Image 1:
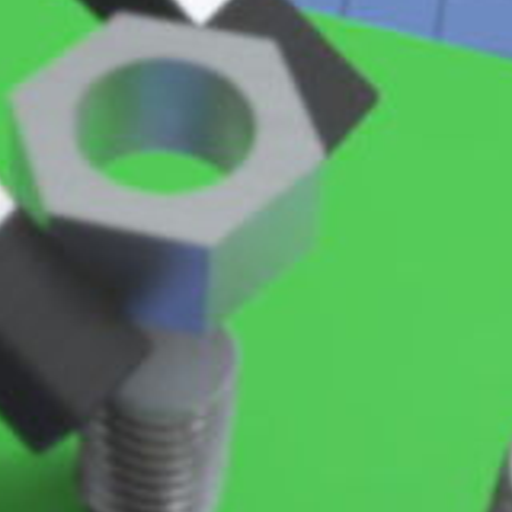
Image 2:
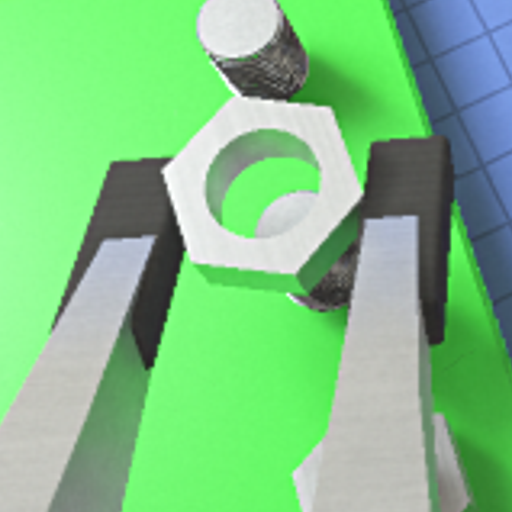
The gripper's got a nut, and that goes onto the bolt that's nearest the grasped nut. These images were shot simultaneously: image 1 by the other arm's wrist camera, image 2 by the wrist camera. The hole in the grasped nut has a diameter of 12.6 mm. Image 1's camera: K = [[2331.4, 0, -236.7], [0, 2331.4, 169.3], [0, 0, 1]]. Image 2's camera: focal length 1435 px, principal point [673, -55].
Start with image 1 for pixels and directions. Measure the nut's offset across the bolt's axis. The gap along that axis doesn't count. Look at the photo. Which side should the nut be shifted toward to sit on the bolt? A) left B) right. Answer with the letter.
B
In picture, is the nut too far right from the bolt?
No
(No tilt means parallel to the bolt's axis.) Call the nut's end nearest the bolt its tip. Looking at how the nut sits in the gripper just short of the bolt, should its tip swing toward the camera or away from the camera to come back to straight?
Its tip should swing 3° toward the camera.
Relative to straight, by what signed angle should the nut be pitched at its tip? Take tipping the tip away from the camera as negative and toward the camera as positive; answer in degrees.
+3°
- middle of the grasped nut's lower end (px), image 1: [159, 218]
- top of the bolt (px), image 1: [163, 350]
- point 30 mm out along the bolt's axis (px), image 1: [201, 69]
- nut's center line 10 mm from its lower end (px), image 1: [163, 126]
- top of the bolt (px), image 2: [298, 233]
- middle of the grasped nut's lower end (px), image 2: [277, 208]
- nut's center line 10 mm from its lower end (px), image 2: [263, 183]
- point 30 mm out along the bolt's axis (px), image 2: [238, 155]
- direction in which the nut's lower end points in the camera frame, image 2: [-0.09, 0.45, 0.89]
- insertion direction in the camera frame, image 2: [-0.01, 0.46, 0.89]
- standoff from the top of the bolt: 0.0148 m
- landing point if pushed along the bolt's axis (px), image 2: [304, 243]
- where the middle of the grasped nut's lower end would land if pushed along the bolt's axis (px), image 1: [143, 347]
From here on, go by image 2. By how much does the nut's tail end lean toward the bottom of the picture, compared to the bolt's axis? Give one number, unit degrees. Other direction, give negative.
+1
